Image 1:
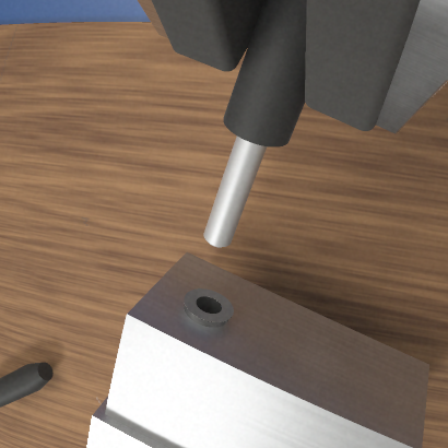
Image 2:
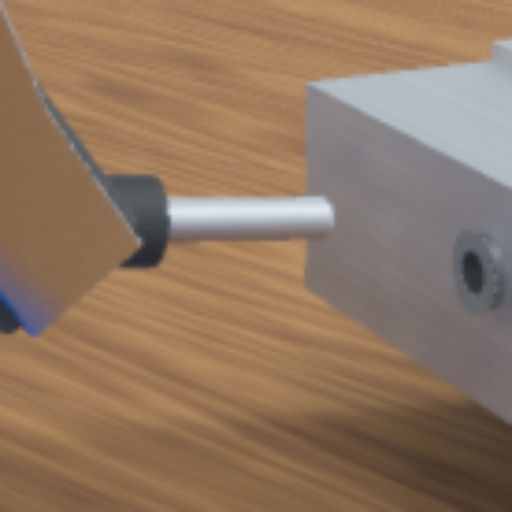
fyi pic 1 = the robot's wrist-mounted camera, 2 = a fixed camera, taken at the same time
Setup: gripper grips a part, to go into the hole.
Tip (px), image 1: (216, 240)
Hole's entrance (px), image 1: (208, 305)
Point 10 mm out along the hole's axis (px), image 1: (226, 256)
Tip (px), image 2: (327, 218)
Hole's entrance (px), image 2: (473, 272)
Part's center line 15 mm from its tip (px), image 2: (181, 220)
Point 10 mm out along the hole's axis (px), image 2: (382, 286)
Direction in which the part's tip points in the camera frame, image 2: [0.90, 0.03, 0.43]
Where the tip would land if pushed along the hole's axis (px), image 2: (477, 197)
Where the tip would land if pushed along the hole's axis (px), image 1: (187, 328)
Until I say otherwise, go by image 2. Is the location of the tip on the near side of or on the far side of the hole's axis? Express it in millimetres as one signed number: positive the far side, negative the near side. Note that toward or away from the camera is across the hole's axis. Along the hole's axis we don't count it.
-3.1
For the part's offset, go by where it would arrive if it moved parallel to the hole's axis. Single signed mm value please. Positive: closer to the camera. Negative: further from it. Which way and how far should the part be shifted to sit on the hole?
-3.1
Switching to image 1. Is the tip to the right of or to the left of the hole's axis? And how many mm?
Left, 2.1 mm
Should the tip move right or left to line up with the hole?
Right
